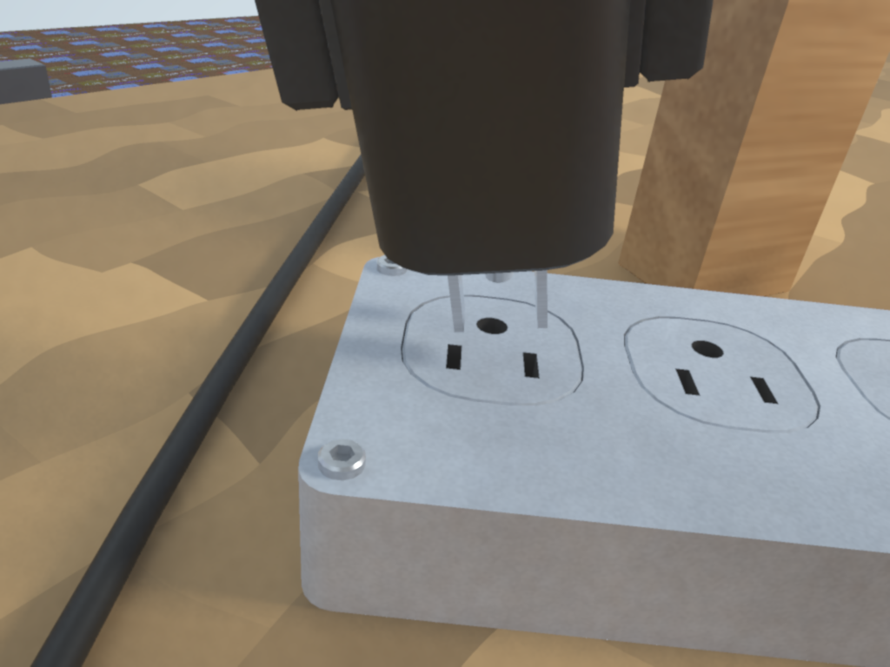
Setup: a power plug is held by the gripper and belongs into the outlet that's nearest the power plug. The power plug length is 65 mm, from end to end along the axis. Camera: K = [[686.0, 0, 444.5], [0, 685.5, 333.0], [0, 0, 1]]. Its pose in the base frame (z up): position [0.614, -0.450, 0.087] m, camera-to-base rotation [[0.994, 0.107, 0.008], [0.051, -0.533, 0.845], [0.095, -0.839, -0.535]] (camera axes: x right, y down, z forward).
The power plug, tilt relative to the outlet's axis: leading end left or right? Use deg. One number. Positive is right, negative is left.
10
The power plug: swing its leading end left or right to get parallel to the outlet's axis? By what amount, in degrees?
left, 10°
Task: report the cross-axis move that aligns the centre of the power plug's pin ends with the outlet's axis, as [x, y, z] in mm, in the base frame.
[0.0, 0.8, 0.0]
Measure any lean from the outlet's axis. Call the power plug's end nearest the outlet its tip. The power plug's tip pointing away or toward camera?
away
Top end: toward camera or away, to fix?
away
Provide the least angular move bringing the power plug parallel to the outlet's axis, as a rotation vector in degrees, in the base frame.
[-10, 11, 0]
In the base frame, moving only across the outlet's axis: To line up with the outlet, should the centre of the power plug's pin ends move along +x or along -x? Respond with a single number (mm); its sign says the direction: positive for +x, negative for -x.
0
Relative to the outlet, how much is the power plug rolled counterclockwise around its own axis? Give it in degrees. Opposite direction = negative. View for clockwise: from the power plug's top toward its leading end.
0
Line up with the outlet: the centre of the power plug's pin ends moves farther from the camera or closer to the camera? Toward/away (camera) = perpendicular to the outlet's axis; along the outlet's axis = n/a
farther
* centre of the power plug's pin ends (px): (499, 298)
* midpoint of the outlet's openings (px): (492, 343)
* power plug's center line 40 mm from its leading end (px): (484, 46)
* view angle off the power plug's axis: 51°
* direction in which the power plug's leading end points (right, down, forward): [0.10, 0.74, 0.66]
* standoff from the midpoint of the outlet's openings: 9 mm
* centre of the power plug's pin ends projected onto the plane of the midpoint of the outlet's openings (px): (492, 346)
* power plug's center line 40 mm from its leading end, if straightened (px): (541, 33)
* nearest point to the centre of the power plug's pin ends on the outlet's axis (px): (499, 295)
